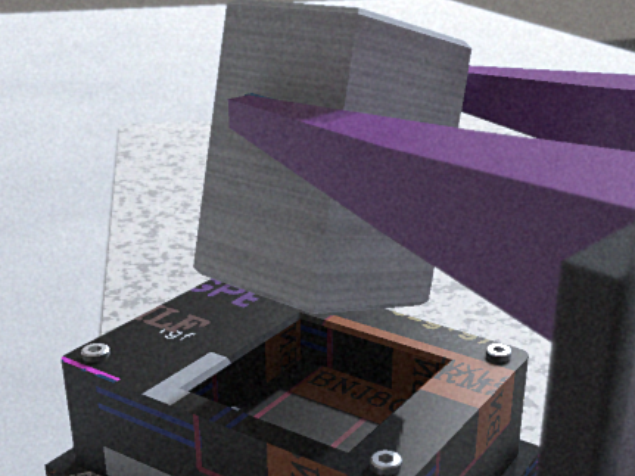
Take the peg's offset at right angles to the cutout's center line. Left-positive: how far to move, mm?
-2 mm
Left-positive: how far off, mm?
2 mm
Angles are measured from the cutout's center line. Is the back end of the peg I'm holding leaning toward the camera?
No.
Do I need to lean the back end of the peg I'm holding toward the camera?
Yes.
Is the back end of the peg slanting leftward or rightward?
It slants rightward.
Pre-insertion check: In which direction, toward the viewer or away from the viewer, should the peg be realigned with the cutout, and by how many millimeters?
Toward the viewer, 3 mm
